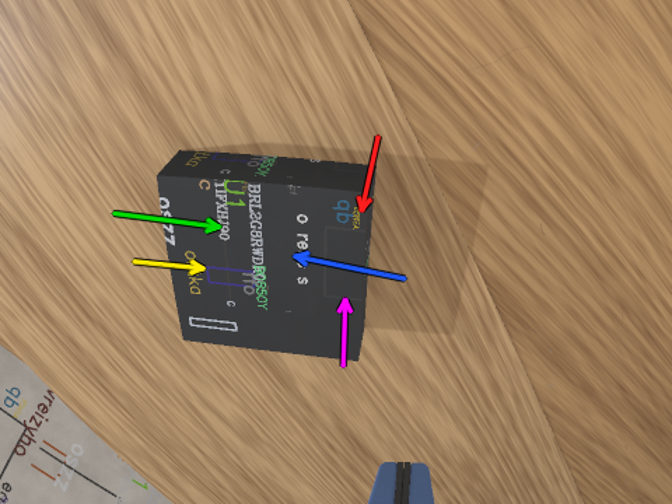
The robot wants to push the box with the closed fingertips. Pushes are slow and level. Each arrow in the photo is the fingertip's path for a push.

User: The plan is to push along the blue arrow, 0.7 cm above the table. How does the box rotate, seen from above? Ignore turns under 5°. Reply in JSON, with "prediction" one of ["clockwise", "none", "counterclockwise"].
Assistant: {"prediction": "none"}
